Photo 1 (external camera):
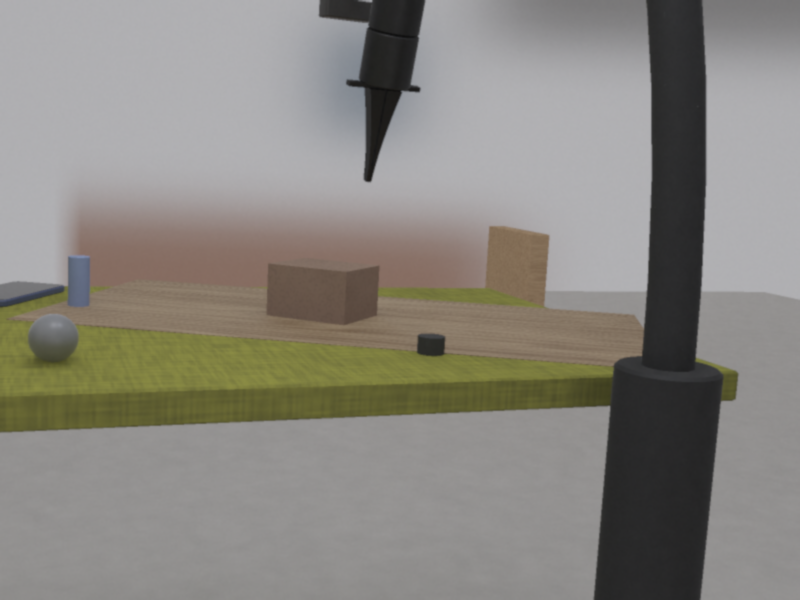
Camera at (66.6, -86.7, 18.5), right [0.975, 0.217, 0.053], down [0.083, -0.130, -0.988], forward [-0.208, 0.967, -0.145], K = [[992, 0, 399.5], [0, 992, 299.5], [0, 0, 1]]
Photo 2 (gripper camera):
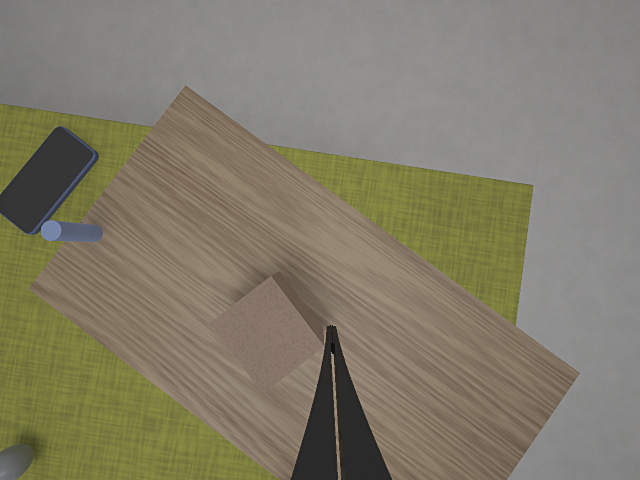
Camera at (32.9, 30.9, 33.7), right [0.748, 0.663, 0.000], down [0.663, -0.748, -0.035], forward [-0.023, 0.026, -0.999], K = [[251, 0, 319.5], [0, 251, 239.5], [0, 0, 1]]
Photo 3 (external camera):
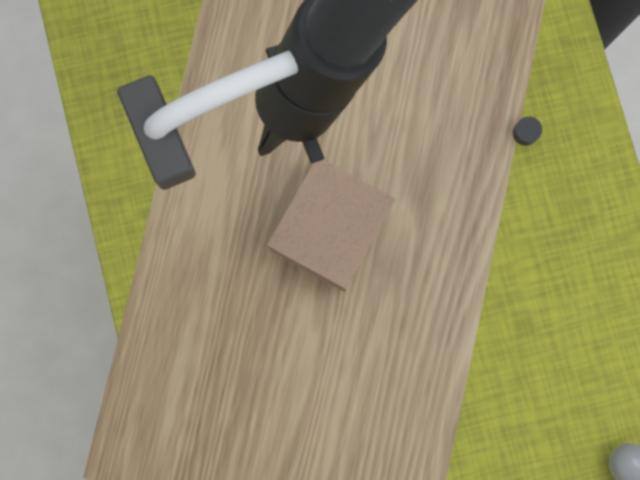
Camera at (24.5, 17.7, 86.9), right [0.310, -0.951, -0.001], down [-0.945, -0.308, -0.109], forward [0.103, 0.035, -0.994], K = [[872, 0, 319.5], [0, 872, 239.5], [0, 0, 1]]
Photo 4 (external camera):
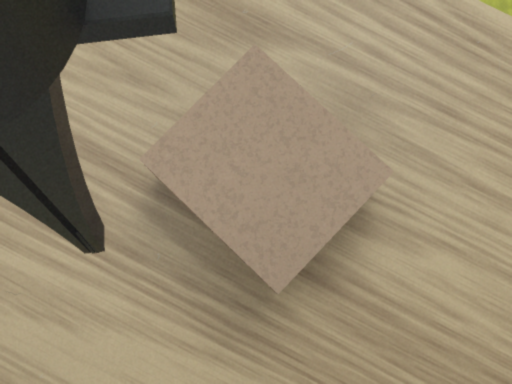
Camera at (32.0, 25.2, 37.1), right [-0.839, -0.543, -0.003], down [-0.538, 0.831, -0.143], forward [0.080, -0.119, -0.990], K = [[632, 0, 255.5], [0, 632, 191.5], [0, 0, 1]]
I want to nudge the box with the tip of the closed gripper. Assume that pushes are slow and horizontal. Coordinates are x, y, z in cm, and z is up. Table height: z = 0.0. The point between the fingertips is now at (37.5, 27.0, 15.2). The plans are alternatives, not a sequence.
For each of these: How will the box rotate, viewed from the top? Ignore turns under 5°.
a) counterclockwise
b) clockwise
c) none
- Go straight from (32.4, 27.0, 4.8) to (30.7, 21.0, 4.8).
a
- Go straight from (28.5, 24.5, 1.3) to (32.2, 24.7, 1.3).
b
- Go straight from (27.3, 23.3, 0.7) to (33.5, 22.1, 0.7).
b
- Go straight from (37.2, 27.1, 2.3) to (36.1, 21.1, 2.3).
b
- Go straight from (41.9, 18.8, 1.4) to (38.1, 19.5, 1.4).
c
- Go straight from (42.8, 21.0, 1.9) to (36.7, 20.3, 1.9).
c
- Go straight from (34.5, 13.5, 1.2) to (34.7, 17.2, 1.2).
c
